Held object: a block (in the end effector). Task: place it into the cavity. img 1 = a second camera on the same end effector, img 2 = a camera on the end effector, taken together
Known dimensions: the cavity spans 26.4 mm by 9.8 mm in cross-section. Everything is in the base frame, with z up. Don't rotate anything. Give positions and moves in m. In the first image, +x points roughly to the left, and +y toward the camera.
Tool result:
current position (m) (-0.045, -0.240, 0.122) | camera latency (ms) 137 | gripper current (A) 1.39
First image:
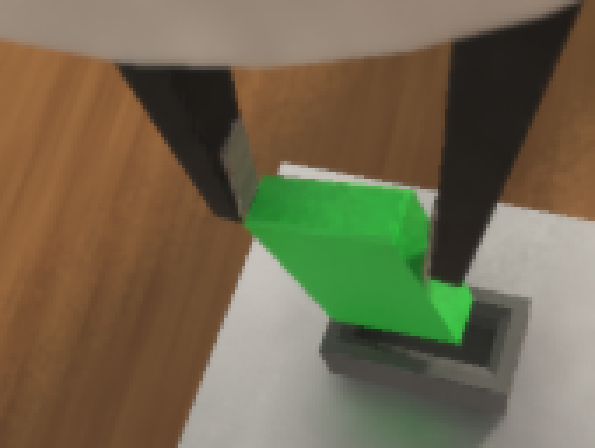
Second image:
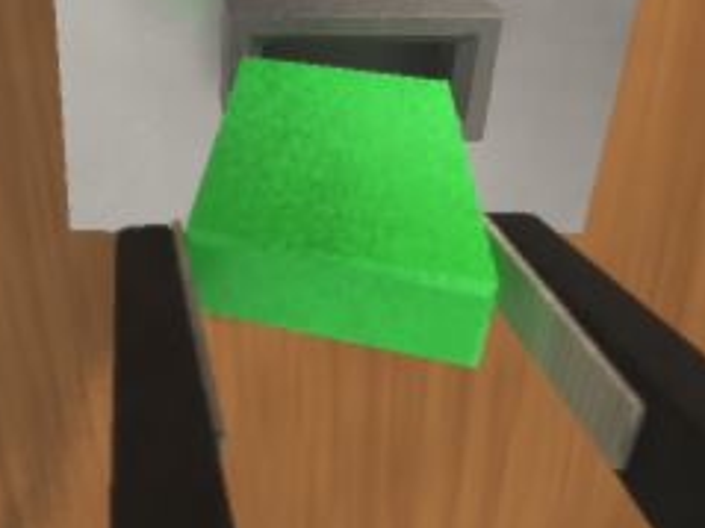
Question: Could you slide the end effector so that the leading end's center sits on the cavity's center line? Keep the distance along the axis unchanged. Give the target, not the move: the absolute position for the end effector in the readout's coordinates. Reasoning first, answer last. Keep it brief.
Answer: Now at (-0.045, -0.240, 0.122)
Move by (-0.004, 0.002, 0.000)
x: -0.045 - 0.004 = -0.049
y: -0.240 + 0.002 = -0.238
z: 0.122 + 0.000 = 0.122
Final answer: (-0.049, -0.238, 0.122)
